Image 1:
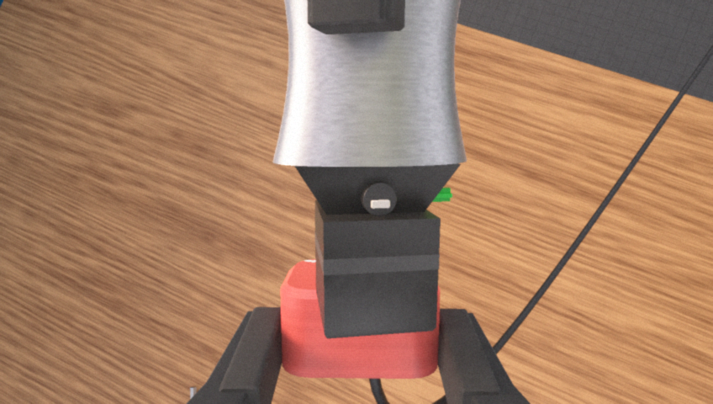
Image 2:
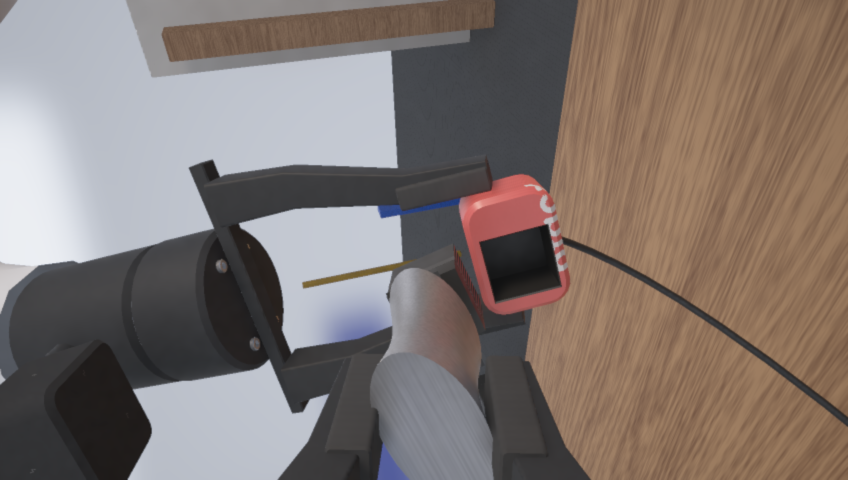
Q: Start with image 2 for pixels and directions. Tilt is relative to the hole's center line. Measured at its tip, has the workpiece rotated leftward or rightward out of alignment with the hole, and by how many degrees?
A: Rightward, 2°
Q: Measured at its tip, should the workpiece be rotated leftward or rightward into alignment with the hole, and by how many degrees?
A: Leftward, 2°
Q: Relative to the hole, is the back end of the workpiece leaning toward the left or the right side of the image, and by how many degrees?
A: Toward the left side, 2 degrees
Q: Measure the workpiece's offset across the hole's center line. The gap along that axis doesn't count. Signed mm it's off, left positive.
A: 28.5 mm
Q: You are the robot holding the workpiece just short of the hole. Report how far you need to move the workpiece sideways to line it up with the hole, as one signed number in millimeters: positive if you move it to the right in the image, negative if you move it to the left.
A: +28.5 mm
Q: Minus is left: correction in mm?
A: 28.5 mm
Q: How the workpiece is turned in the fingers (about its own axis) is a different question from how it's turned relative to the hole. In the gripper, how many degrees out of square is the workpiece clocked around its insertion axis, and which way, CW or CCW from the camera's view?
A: 26° CCW
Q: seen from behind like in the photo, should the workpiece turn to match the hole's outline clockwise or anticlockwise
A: clockwise
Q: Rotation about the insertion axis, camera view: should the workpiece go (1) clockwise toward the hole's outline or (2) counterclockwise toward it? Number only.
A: 1
